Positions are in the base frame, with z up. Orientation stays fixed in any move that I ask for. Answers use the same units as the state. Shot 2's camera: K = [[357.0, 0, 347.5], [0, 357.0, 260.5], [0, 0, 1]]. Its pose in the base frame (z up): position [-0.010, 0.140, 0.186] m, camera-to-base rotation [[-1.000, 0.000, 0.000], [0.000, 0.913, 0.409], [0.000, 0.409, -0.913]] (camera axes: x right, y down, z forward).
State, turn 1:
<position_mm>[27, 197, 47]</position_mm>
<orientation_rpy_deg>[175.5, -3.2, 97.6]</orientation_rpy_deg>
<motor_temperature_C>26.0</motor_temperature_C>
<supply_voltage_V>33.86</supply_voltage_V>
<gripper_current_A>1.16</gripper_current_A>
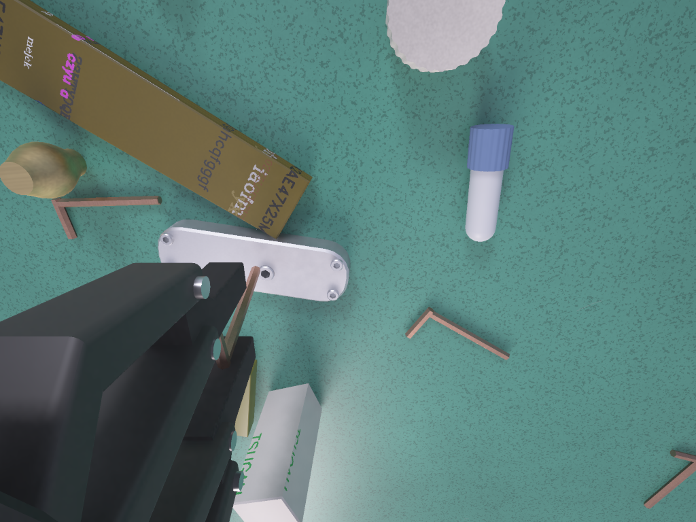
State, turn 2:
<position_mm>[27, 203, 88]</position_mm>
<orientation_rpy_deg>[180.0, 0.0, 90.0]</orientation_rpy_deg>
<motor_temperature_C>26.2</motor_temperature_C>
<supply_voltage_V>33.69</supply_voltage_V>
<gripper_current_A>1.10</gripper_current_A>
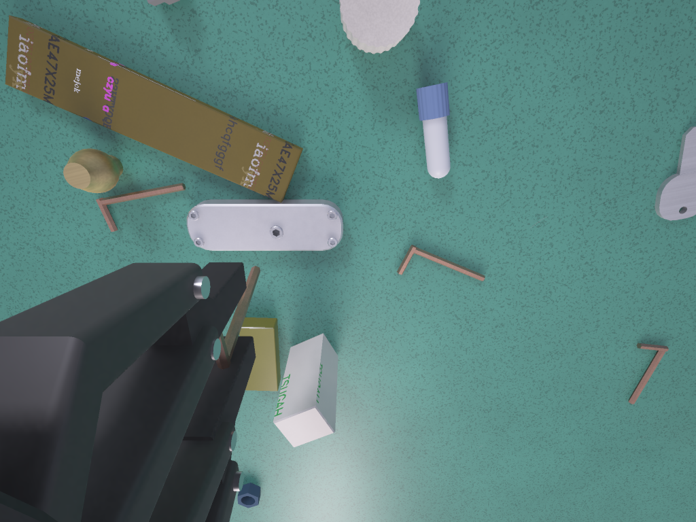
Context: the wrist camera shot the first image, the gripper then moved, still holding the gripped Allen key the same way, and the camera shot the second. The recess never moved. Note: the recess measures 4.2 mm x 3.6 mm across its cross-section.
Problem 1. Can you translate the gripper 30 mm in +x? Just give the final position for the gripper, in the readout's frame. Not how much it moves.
[57, 203, 88]
